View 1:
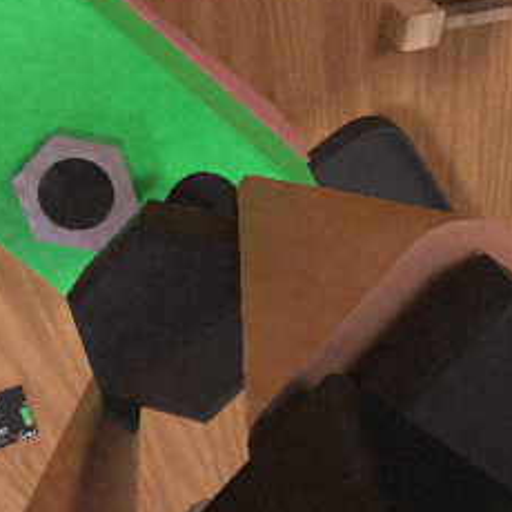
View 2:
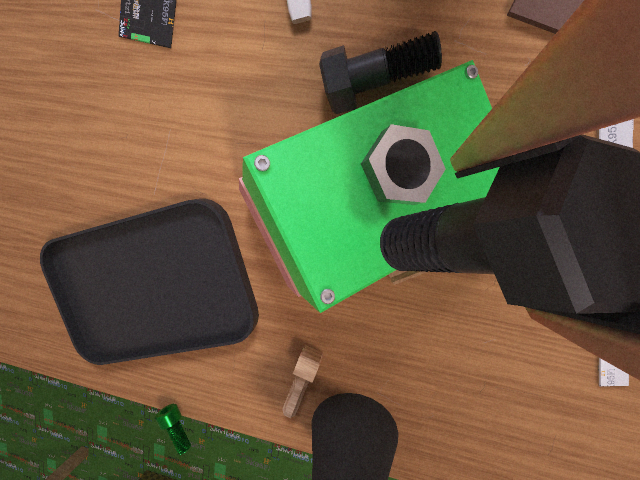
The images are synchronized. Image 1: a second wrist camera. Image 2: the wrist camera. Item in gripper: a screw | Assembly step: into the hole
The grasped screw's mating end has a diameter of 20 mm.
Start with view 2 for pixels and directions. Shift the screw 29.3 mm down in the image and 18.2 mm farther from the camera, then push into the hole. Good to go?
Not yet. That move goes the wrong way. Tilt the screw's back end 2° down in the image and 7° closer to the camera, pivoting on its tip. Move the screw 29.3 mm up in the image and 18.2 mm farther from the camera. Then guide it straight in.
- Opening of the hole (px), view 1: (76, 194)
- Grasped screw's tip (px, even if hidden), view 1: (205, 209)
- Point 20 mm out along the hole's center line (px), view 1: (63, 224)
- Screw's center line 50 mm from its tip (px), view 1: (181, 292)
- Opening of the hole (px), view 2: (408, 164)
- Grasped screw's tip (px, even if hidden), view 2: (402, 243)
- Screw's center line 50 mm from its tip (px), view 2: (538, 230)
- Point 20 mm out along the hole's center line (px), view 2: (437, 151)
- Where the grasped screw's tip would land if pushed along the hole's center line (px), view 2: (384, 243)
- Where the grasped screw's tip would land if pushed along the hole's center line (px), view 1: (204, 187)

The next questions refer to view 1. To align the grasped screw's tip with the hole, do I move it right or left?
Left

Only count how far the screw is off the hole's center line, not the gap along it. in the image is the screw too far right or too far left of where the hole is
too far right
